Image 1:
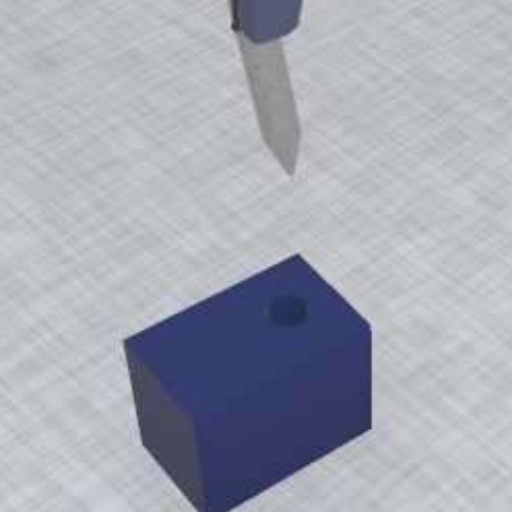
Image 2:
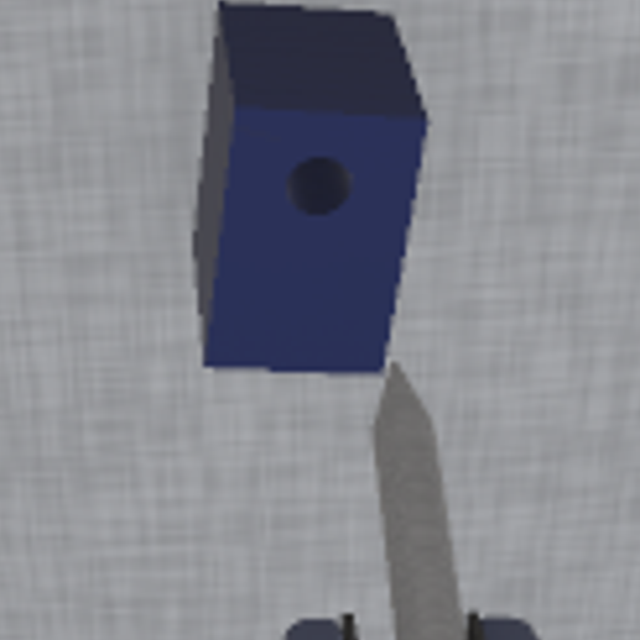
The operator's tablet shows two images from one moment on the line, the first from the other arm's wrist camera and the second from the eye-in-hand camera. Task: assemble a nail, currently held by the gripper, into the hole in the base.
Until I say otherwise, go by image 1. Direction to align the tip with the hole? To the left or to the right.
Left
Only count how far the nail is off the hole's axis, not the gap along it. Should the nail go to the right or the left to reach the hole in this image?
The left
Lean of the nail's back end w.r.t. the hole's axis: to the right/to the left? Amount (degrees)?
7° left
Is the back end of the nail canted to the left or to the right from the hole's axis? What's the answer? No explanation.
Left
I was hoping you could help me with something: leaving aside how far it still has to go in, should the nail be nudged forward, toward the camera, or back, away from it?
back
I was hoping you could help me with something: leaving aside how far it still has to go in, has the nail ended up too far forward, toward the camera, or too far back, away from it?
forward
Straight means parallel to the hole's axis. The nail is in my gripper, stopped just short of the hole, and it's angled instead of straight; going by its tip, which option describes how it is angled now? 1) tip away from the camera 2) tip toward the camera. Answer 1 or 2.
1
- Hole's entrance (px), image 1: (287, 310)
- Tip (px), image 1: (291, 174)
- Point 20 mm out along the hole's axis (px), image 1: (281, 222)
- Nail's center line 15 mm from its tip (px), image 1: (273, 99)
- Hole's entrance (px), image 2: (318, 186)
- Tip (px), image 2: (394, 365)
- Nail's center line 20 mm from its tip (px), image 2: (415, 525)
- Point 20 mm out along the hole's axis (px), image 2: (340, 288)
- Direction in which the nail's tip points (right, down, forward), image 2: [0.03, -0.65, 0.76]
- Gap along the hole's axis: 32.5 mm
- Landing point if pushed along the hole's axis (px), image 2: (352, 189)
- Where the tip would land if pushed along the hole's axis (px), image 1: (300, 323)
